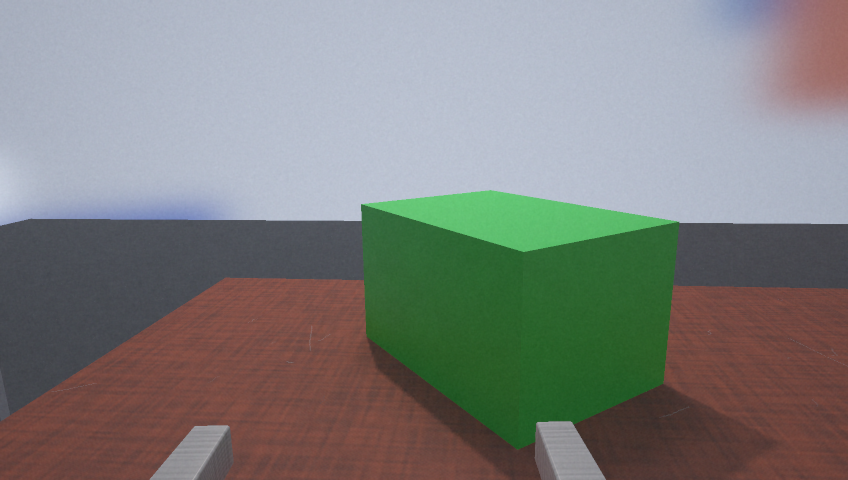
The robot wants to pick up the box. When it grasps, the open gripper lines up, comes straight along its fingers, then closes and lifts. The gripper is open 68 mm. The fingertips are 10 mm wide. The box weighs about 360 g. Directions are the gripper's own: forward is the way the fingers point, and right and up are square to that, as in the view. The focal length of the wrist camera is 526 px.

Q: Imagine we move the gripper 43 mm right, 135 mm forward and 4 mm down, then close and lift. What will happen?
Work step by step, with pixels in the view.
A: Open fingertips: [423, 278] and [566, 277]
Their height above the table: 69 mm
Way in: a finger hits the box at [576, 297].
Answer: A finger hits the box on the way in.
